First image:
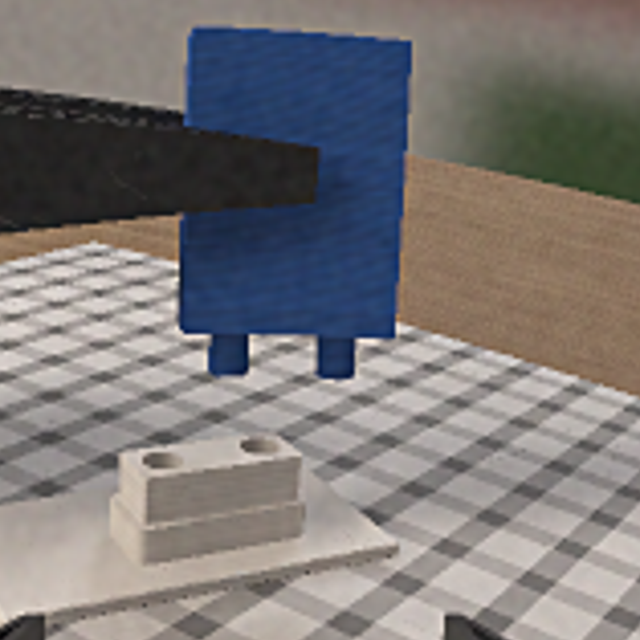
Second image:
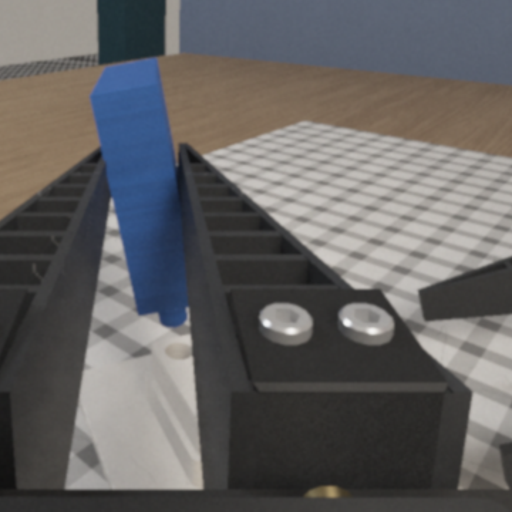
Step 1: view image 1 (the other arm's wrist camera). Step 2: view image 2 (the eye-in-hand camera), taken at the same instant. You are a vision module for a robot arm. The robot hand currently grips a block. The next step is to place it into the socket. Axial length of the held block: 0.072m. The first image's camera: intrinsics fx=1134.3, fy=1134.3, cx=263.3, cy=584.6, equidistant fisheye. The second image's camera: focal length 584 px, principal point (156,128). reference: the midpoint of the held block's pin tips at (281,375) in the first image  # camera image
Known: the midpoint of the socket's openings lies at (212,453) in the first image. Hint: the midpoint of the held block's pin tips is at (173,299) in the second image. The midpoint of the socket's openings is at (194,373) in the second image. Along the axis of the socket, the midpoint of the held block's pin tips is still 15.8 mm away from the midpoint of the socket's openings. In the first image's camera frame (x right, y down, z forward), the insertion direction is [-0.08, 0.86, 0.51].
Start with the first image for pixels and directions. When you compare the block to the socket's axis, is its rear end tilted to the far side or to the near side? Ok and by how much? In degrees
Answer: Far side, 10°
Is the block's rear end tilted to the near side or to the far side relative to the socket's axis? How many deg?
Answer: Far side, 10°
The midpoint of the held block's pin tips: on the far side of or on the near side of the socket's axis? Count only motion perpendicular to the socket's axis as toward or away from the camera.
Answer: Far side
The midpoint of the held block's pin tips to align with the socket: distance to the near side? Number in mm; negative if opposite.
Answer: 8
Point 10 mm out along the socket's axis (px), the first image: (214,409)
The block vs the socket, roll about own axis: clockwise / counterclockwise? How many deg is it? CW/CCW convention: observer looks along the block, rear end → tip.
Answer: Clockwise, 21°
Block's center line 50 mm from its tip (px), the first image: (292,141)
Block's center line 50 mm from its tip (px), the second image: (142,148)
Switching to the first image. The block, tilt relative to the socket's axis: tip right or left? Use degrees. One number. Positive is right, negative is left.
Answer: 2
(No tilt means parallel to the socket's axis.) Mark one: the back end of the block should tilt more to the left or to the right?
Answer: right
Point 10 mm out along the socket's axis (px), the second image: (194,343)
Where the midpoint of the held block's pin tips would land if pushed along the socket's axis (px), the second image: (172,344)
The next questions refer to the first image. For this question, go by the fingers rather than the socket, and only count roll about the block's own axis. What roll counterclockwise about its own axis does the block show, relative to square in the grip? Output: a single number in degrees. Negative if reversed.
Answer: 0
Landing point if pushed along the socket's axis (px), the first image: (275,443)
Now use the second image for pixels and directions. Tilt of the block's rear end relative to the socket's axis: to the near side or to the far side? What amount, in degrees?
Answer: Near side, 1°
